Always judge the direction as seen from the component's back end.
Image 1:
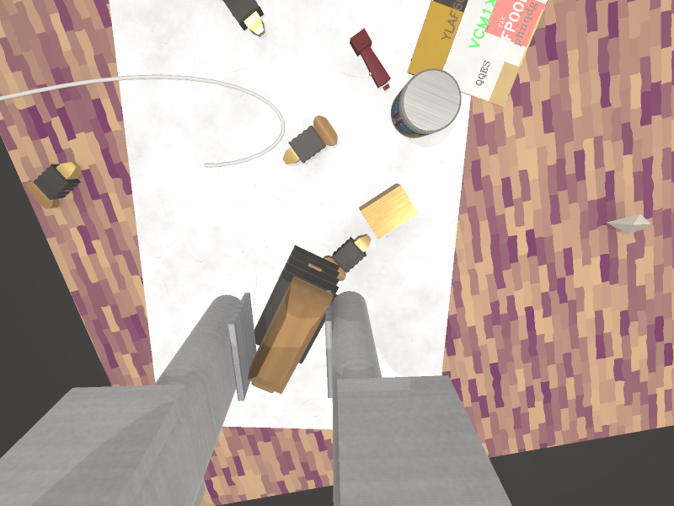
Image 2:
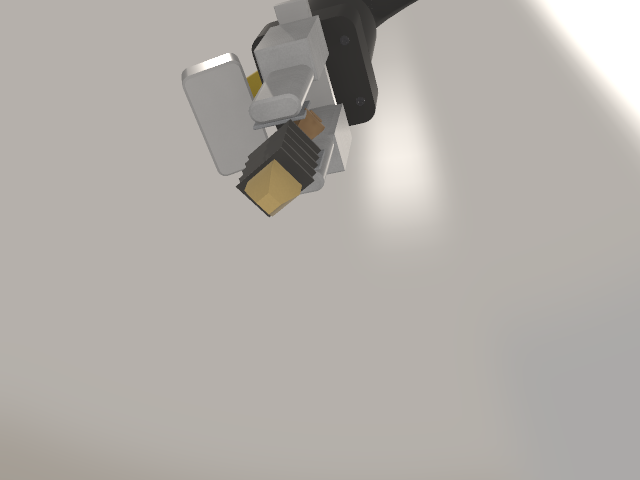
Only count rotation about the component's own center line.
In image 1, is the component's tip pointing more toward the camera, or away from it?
Away
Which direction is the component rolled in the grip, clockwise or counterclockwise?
Clockwise
